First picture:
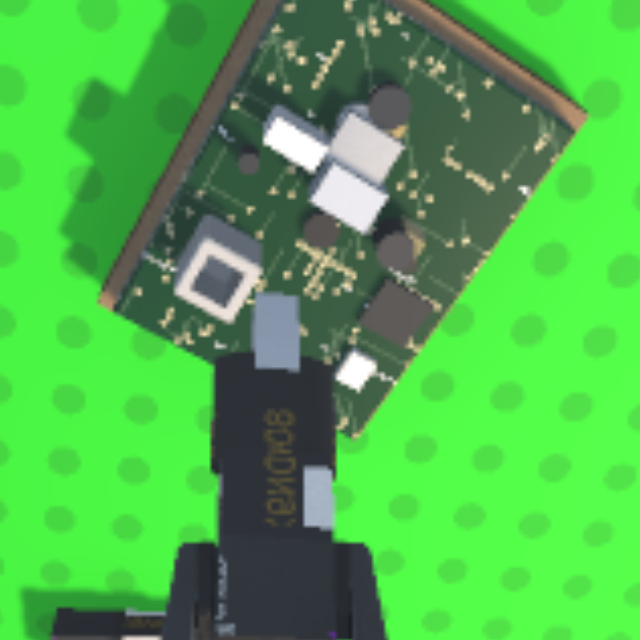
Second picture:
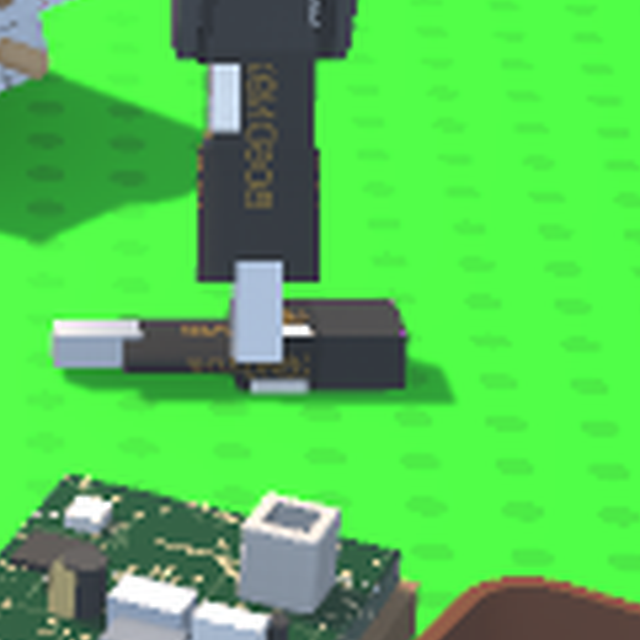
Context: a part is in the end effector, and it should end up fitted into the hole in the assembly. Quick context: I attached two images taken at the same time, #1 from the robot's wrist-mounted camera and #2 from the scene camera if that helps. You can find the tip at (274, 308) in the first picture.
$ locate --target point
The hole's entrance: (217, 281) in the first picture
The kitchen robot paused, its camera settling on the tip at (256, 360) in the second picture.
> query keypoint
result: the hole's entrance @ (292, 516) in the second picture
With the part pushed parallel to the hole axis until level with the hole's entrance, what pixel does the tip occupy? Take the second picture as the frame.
(240, 545)

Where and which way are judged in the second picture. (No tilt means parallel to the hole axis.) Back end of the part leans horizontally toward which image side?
Left

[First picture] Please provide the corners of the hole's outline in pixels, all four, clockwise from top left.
(209, 254), (245, 274), (225, 308), (189, 288)

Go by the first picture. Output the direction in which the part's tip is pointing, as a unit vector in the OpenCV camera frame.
[0.01, -0.86, 0.50]

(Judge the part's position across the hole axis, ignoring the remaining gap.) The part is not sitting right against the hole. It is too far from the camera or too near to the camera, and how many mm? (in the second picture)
Too near to the camera, by 9.9 mm.

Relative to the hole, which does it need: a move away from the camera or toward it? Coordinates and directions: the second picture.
away

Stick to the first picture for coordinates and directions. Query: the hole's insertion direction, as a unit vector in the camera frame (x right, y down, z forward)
[-0.02, -0.59, 0.80]

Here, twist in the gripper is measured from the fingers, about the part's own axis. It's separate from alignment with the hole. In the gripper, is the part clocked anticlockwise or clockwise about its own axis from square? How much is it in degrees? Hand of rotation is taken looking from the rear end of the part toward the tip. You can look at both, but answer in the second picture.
Unclear from this view: probably between 31° clockwise and 3° clockwise. I'd look again from closer, or from another side.

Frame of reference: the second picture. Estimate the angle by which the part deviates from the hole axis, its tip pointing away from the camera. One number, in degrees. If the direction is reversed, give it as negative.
-23

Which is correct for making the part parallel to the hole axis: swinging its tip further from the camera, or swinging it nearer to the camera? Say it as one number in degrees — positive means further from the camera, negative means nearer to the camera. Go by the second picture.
23

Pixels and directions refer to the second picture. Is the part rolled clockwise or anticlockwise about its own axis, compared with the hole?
Anticlockwise

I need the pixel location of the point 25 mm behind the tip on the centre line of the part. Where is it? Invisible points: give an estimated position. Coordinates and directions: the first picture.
(273, 445)

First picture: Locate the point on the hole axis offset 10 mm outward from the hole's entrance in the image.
(216, 305)

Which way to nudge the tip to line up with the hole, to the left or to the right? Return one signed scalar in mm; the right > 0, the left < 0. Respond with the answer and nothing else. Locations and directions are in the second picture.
7.0

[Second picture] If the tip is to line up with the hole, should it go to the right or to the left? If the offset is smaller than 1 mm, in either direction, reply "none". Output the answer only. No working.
Right

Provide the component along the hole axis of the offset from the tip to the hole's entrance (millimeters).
29.6

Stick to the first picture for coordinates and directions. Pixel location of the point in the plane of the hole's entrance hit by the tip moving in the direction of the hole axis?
(271, 235)

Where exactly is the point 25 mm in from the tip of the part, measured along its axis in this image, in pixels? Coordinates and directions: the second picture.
(258, 180)

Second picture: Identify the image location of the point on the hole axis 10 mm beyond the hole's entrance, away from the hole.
(298, 455)
